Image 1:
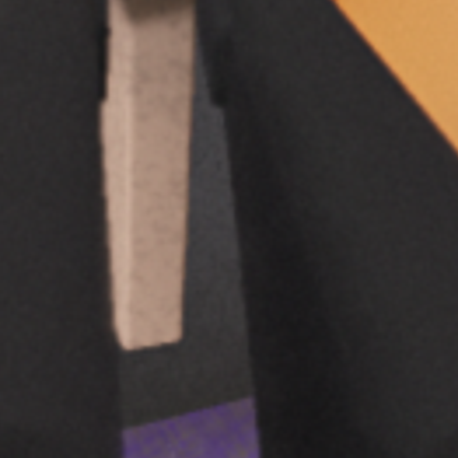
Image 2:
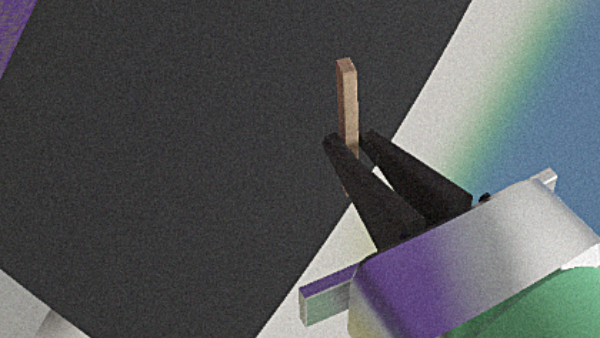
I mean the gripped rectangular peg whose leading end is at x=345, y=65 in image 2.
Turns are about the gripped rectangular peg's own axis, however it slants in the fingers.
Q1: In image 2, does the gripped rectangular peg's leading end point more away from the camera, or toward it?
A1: Toward
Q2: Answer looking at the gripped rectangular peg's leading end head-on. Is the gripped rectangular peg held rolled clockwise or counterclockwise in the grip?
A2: Clockwise
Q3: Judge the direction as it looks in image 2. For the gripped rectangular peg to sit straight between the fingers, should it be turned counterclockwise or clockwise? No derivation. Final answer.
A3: Counterclockwise
